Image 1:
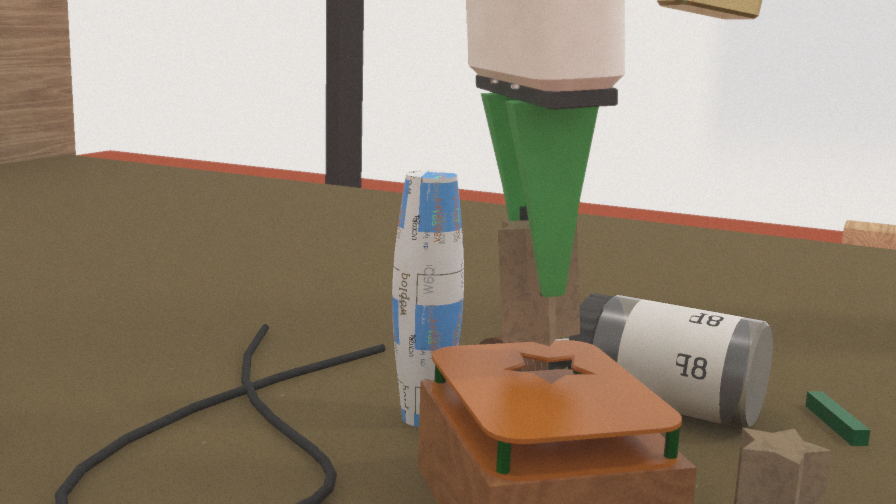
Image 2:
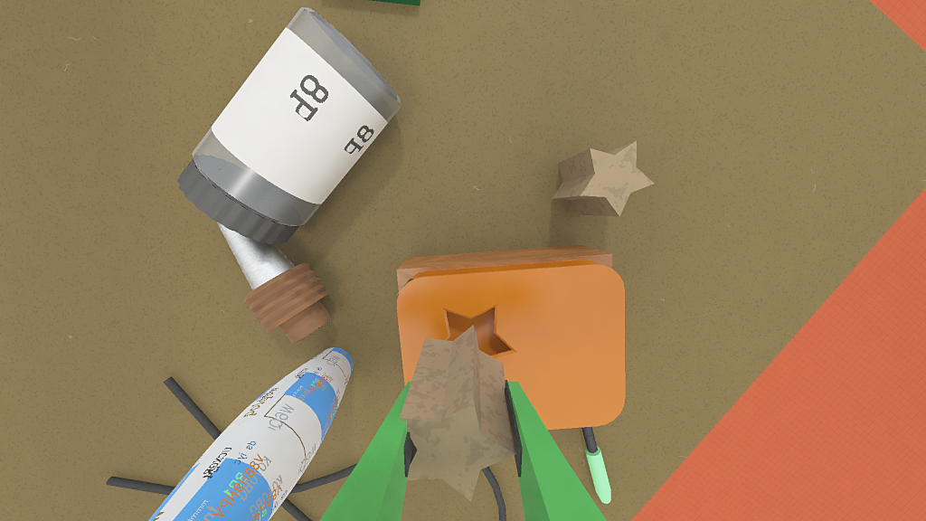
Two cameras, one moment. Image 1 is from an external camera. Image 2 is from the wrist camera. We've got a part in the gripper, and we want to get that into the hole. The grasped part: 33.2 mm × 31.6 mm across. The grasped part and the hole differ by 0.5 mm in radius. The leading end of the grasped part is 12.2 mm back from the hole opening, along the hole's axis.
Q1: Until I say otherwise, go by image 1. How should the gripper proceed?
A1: Swing the part's tail end 5.3° right, pivoting on its leading end. Roll it 13.2° clockwise, as seen from its tail end. Move the part 5 mm right and 4 mm towards the camera. Then slide it straight in.
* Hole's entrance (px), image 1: (548, 366)
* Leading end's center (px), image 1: (538, 334)
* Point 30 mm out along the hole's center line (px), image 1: (553, 297)
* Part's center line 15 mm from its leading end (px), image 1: (537, 300)
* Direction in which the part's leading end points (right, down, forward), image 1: [0.06, 0.98, 0.20]
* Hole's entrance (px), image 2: (472, 341)
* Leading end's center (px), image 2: (459, 361)
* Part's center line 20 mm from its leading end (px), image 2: (457, 391)
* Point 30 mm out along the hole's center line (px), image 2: (475, 374)
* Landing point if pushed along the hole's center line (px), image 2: (459, 349)
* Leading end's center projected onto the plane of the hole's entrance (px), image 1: (536, 362)
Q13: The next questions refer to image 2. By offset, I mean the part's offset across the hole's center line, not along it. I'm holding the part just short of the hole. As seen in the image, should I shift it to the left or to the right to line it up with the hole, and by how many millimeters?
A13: To the right, 6 mm
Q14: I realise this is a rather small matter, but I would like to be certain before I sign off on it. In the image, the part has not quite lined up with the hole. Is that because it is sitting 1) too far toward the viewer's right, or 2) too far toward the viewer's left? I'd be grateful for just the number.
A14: 2
